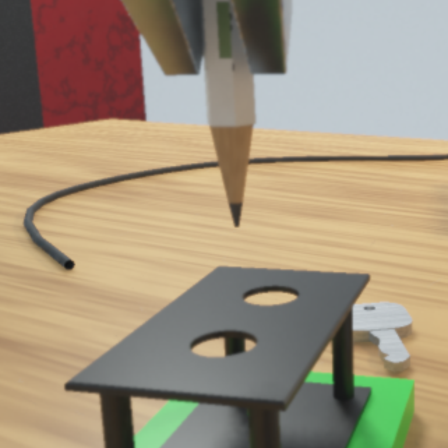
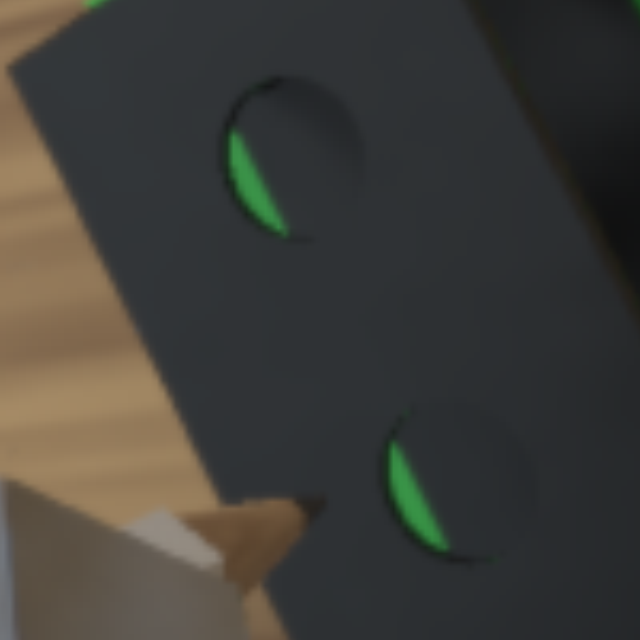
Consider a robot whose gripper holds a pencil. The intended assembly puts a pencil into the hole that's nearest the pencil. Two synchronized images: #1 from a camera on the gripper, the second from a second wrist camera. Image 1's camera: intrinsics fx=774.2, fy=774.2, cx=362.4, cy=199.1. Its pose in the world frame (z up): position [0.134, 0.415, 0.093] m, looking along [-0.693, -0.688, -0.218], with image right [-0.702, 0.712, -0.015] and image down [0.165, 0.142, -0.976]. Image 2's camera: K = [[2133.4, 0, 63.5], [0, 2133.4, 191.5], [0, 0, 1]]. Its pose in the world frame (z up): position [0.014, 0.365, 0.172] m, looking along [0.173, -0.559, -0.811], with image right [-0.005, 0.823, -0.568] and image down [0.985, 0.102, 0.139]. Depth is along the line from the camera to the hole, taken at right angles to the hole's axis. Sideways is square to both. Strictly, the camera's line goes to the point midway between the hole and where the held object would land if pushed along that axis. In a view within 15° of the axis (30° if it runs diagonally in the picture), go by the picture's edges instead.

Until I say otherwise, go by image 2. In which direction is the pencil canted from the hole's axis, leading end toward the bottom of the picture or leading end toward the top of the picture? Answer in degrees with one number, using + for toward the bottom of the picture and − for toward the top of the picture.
0
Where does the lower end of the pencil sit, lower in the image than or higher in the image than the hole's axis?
higher
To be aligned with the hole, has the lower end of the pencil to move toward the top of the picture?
no
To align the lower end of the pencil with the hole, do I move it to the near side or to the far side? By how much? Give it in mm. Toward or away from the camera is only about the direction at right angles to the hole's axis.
far side, 2.5 mm
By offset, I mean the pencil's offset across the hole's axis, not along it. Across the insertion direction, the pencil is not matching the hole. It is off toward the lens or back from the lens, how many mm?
Toward the lens, 2.5 mm.
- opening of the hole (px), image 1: (223, 342)
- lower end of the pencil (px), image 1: (236, 226)
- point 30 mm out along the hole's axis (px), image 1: (214, 178)
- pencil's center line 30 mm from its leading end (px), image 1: (227, 54)
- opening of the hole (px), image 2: (457, 482)
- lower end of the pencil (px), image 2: (320, 500)
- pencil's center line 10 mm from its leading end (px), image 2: (240, 544)
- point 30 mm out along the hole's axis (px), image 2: (243, 609)
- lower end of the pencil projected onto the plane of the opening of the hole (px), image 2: (459, 425)
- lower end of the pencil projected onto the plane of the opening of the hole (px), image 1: (242, 336)
